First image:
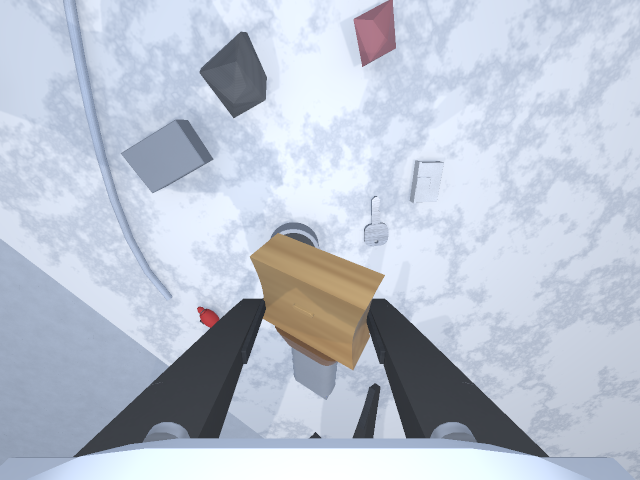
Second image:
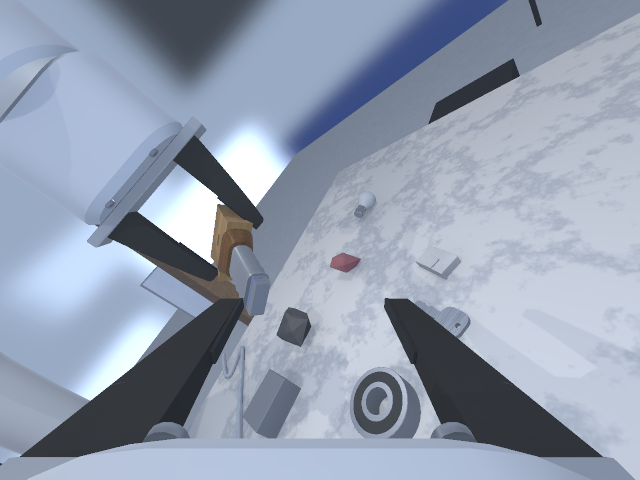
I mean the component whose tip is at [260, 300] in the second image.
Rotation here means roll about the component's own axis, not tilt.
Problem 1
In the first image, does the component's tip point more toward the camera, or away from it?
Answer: Away
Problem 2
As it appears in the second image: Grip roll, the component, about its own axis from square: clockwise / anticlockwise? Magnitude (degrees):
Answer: Anticlockwise, 31°
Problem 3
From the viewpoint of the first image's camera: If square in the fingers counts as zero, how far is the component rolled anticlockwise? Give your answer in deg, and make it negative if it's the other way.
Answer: -31
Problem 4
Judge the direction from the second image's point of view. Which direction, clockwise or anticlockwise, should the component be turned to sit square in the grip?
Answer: Clockwise
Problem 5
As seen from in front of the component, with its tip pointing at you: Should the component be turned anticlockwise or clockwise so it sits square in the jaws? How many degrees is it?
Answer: Clockwise, 31°
